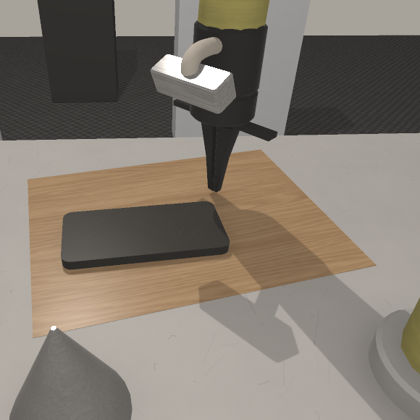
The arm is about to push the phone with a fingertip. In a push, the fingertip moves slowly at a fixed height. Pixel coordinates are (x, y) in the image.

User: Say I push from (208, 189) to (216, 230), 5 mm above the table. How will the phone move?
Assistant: It slides, and turns clockwise by about 20° (seen from above).
